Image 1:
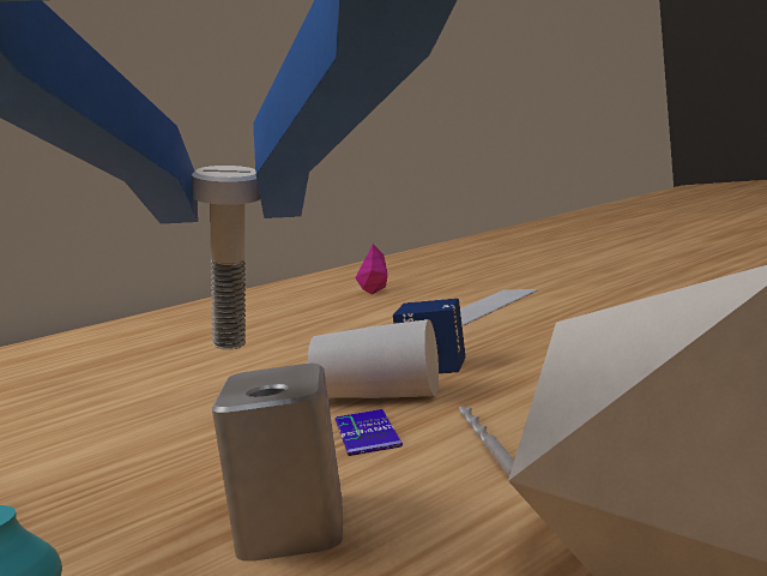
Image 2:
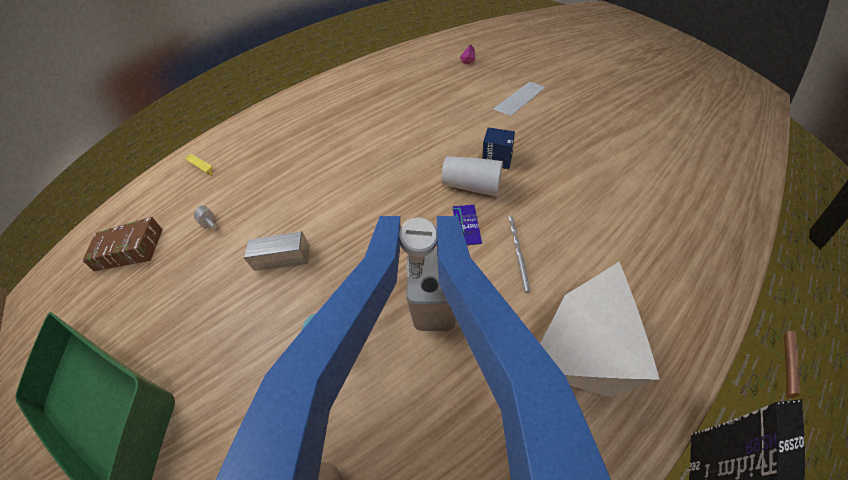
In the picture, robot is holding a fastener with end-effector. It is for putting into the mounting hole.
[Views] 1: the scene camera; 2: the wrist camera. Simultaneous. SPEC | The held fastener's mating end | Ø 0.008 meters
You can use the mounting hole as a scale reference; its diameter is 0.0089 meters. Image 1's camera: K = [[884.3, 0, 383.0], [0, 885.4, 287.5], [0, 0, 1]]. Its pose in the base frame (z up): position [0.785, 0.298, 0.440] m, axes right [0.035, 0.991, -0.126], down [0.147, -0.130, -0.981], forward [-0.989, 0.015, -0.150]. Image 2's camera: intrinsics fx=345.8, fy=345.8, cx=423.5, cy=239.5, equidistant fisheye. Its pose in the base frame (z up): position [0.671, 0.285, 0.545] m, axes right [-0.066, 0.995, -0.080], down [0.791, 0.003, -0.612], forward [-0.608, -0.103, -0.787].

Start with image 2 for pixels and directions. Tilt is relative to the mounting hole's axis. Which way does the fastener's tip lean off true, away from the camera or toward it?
Away

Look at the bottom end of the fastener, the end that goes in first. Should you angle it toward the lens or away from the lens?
toward

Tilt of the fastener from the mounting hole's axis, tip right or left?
Left
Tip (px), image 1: (229, 344)
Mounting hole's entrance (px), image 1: (267, 390)
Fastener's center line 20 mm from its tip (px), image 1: (228, 262)
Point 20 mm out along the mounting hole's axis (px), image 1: (254, 308)
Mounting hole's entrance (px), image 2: (430, 284)
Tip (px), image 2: (414, 272)
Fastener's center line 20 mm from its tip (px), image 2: (416, 255)
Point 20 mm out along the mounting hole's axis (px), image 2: (427, 263)
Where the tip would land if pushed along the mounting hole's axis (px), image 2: (416, 285)
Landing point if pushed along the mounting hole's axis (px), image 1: (237, 395)
